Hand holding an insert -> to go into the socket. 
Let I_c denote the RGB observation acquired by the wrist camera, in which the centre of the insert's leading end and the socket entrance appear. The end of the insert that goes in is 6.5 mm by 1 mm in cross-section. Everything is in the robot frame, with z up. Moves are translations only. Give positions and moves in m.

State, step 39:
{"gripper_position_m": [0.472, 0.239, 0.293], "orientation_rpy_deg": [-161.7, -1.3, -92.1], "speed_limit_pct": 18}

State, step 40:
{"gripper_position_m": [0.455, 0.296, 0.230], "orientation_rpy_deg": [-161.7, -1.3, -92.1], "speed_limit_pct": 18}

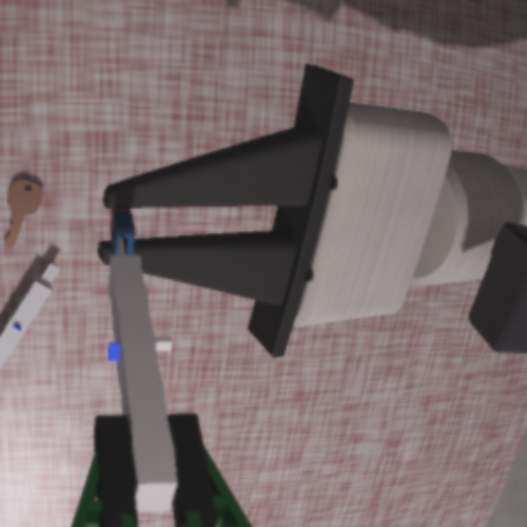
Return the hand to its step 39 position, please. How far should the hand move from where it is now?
[0.017, -0.057, 0.063]
